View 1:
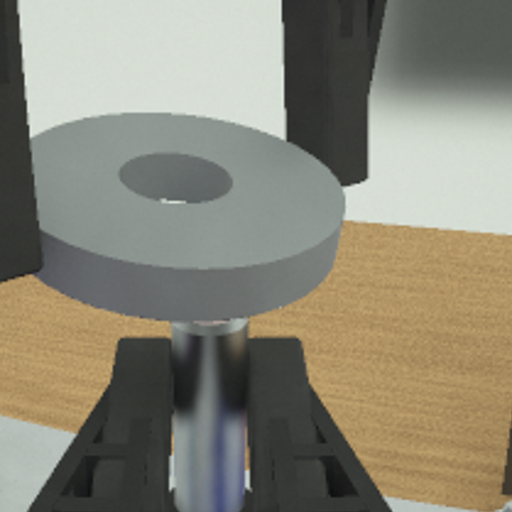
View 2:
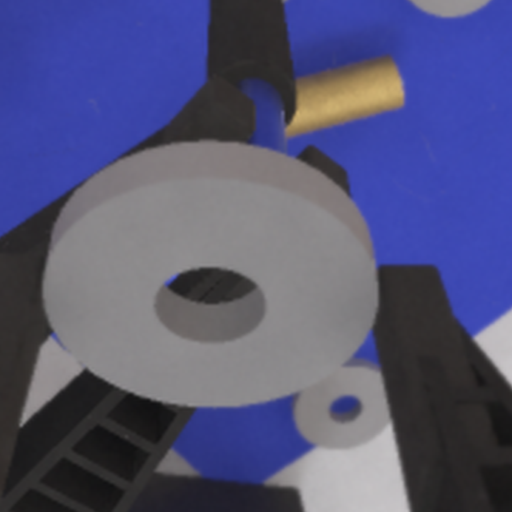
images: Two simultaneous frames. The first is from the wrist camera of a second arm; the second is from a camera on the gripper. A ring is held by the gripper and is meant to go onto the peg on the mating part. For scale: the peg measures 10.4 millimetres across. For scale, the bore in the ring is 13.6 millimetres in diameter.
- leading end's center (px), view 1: (171, 226)
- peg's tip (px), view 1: (209, 310)
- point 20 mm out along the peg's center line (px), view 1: (209, 164)
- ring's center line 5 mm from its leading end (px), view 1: (174, 189)
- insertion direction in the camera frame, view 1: [0.00, 0.92, 0.39]
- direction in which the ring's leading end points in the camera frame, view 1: [-0.11, 0.85, 0.51]
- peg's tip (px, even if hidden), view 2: (256, 211)
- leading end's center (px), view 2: (211, 267)
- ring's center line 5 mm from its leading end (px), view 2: (210, 296)
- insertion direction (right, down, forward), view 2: [0.02, -0.49, 0.87]
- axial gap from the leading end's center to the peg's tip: 13.4 mm
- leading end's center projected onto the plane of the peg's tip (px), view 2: (212, 210)
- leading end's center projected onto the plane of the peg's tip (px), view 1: (173, 323)

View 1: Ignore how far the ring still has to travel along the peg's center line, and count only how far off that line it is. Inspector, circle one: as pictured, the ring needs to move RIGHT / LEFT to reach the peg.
Right

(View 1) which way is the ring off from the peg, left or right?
left

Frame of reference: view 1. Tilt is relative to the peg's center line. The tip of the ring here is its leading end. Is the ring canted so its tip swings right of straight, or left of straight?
Left

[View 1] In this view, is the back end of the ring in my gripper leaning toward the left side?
No

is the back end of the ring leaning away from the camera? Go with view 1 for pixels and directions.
no

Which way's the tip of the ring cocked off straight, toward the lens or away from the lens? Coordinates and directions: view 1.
Away

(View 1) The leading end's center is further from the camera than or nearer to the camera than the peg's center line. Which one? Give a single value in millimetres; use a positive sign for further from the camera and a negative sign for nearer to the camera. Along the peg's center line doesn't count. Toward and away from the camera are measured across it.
-3.6

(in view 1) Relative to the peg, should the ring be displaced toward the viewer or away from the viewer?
Away from the viewer
